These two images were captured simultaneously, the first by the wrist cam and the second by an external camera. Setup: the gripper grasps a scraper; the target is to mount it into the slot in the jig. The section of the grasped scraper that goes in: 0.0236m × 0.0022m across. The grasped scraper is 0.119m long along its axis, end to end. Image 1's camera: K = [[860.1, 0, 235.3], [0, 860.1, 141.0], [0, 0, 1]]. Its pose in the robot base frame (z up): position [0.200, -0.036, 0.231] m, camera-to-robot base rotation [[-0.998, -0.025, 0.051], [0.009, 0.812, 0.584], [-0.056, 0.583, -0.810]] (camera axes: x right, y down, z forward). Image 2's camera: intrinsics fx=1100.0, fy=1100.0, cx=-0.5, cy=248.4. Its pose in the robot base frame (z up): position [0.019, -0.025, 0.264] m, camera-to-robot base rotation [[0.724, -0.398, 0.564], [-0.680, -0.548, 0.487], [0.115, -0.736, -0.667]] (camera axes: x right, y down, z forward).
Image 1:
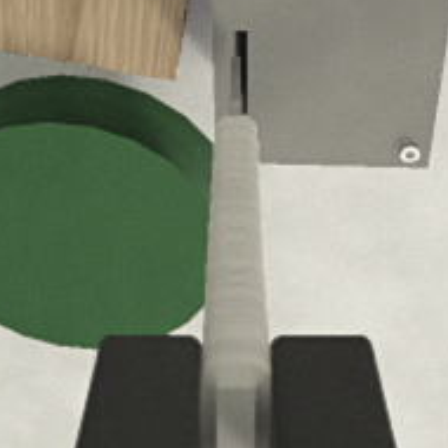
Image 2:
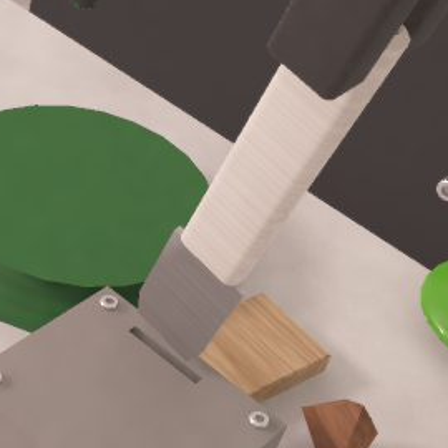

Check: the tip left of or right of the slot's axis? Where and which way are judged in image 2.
left
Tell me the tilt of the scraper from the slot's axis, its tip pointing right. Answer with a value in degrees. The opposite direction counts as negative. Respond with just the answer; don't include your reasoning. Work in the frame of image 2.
-9
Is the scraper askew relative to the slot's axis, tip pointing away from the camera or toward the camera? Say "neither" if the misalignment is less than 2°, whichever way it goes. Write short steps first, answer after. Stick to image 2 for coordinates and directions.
If it were straight, the scraper would be seen about 46° from end-on
It's seen about 38° from end-on
Its back end leans 46 - 38 = 8° toward the camera, so its tip points away from the camera
=> away
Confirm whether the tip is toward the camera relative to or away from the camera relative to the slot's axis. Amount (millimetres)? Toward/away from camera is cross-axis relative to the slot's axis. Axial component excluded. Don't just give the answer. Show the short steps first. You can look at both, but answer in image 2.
Image 2: tip at (162, 335), slot at (164, 354)
Image 1: tip at (235, 93), slot at (241, 74)
Let g be the gap along the axis, d the offset away from image 2's camera, and s the offset to the right in image 2
s ≈ -2.0 mm
In image 2 it looks 4.7 mm out along the axis: 0.7 g + 0.71 d = 4.7
In image 1 it looks -0.9 mm across the axis (right is positive): -0.84 d - 0.55 s = -0.9
Solving: g = 4.3 mm, d = 2.4 mm
=> away, 2.4 mm
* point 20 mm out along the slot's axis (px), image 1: (236, 119)
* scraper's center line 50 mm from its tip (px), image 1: (235, 182)
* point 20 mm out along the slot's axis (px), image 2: (181, 302)
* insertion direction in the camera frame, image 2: [-0.11, 0.74, 0.67]
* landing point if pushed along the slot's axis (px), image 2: (159, 346)
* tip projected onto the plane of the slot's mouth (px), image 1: (236, 83)
